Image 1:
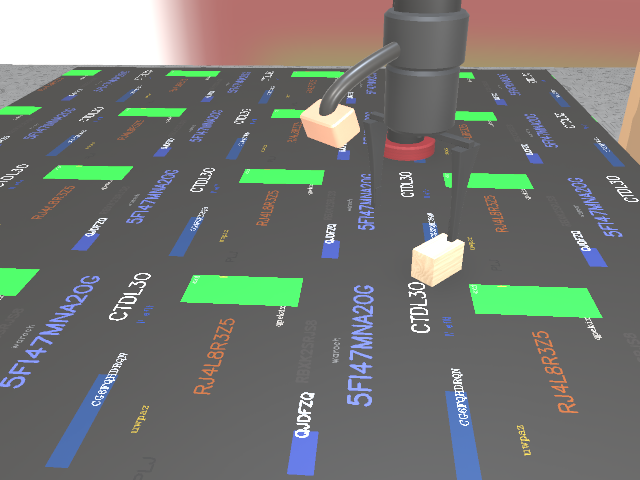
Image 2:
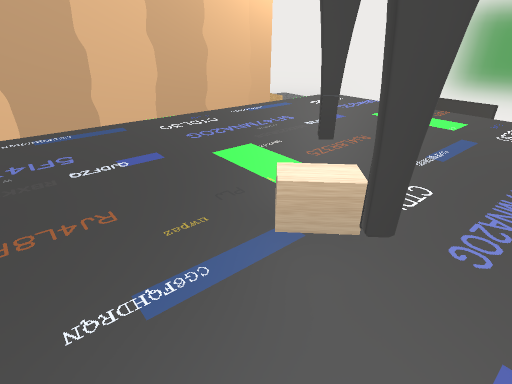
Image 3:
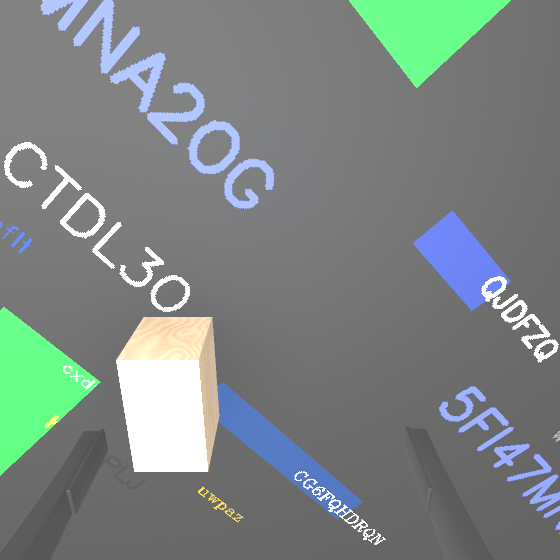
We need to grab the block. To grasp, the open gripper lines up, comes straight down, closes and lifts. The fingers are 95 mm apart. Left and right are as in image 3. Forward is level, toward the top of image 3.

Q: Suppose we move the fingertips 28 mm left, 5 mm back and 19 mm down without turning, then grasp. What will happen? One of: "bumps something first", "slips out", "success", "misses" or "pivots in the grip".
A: success
